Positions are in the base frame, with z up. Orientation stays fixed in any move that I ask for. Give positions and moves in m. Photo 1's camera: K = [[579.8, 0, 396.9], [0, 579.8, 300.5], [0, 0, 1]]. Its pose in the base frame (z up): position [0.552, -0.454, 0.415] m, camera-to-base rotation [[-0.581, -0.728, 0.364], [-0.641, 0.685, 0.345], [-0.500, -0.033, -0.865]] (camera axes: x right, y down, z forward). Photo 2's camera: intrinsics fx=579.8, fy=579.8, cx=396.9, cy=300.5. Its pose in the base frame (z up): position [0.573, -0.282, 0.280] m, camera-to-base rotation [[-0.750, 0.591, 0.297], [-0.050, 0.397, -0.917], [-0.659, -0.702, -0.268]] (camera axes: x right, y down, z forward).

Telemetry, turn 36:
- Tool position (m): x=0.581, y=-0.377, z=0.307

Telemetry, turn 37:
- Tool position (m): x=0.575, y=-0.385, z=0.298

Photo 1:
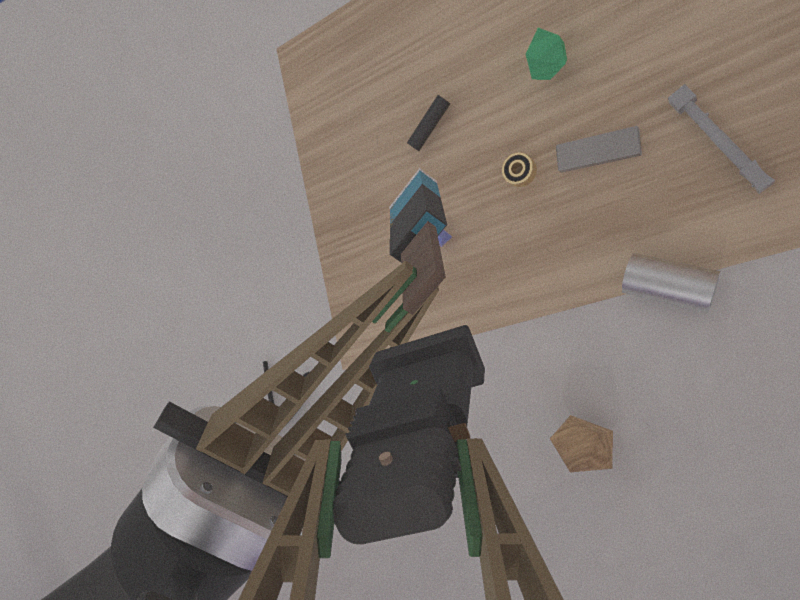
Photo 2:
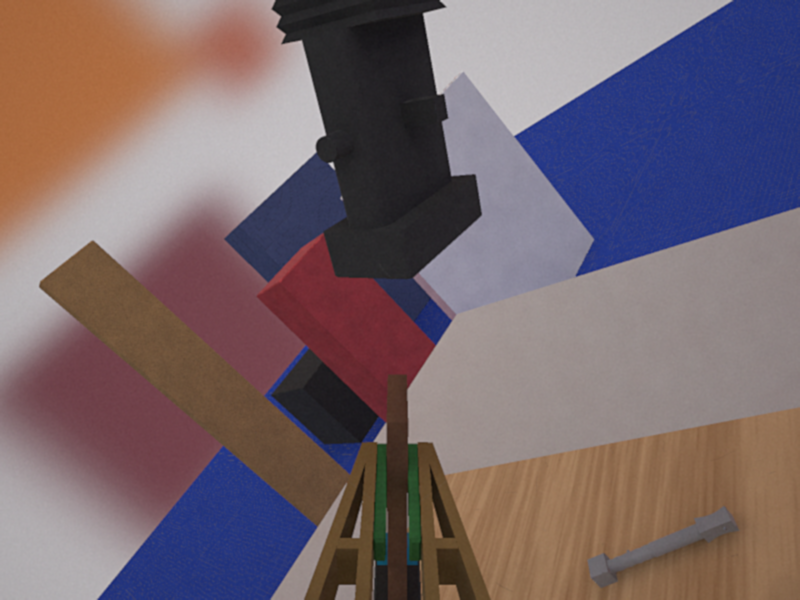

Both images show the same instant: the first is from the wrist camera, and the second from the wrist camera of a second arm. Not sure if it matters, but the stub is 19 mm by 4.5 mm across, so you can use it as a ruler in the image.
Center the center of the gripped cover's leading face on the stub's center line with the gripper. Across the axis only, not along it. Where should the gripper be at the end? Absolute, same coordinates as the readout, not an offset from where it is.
x=0.577, y=-0.389, z=0.300
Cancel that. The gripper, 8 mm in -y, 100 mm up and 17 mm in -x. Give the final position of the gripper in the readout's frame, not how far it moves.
x=0.558, y=-0.393, z=0.398
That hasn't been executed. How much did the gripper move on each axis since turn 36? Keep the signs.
x=-0.006, y=-0.008, z=-0.009
